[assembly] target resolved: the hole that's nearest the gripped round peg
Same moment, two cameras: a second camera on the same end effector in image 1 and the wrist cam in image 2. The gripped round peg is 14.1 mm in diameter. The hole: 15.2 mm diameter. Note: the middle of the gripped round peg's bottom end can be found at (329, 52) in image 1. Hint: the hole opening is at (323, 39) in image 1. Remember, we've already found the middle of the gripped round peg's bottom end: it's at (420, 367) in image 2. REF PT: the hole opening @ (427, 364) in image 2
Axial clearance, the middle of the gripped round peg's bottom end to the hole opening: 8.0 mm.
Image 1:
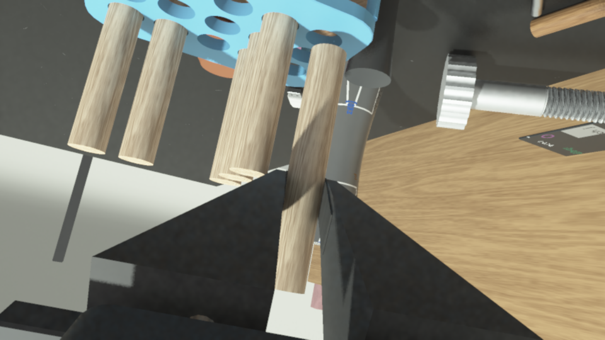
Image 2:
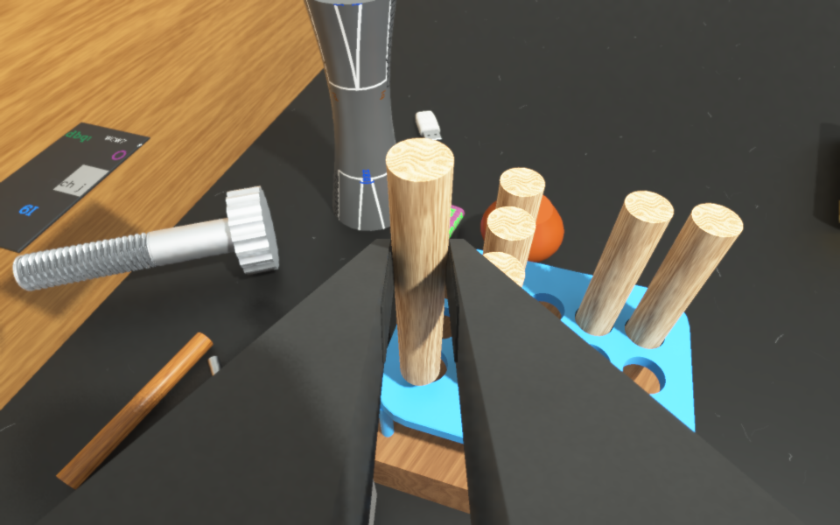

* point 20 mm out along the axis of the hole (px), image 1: (315, 84)
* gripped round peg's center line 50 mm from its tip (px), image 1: (306, 174)
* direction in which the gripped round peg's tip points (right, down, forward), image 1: [0.18, -0.96, 0.22]
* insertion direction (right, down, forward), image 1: [0.18, -0.96, 0.20]
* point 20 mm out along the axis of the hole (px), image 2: (428, 335)
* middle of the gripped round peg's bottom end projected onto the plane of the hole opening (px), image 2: (420, 377)
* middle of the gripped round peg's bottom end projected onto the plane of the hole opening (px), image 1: (332, 34)

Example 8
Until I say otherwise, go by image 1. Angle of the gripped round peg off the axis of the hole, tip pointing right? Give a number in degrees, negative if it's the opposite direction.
0

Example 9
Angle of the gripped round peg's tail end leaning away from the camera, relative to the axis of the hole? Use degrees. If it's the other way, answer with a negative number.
-1

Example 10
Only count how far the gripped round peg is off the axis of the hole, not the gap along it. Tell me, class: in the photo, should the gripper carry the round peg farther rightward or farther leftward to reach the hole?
It should carry it farther leftward.

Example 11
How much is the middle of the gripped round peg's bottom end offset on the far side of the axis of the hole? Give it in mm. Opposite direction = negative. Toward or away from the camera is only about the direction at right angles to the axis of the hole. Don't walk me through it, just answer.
-5.4

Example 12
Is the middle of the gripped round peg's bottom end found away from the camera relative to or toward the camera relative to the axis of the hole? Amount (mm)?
toward, 5.4 mm

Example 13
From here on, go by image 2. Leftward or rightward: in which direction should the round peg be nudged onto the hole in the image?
Rightward

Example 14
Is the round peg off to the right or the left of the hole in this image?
The left
